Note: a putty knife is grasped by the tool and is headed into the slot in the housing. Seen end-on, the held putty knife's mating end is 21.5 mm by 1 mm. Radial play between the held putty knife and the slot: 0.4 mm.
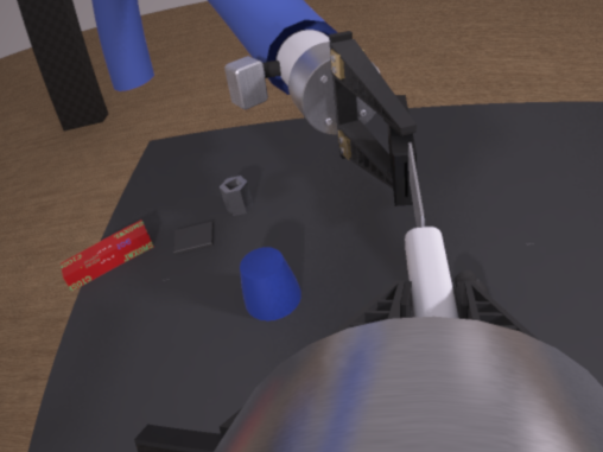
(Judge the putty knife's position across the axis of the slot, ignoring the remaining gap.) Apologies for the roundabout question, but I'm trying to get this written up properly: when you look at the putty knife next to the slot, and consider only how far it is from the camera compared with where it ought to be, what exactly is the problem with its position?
It's too close to the camera
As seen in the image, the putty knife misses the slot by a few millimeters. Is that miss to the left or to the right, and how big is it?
To the right, 3.3 mm
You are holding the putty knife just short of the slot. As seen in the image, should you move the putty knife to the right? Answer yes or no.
No
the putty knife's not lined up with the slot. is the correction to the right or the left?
to the left
